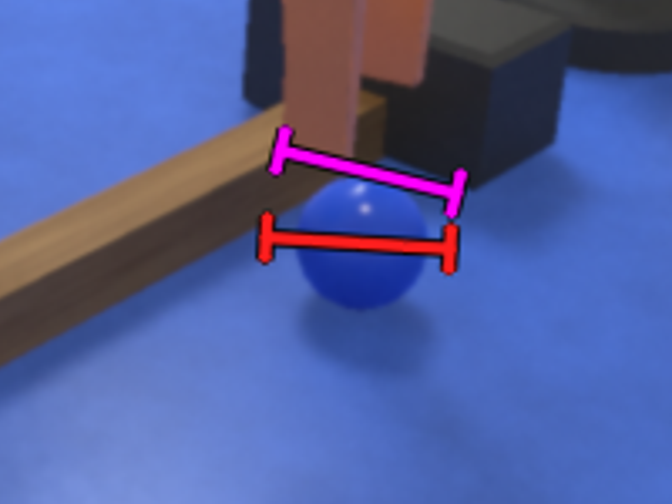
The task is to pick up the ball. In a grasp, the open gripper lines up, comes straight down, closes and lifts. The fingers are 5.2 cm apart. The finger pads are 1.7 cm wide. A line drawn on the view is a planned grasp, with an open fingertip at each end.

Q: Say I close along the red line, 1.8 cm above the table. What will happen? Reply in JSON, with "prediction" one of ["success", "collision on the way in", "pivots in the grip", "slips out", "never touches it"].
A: {"prediction": "success"}
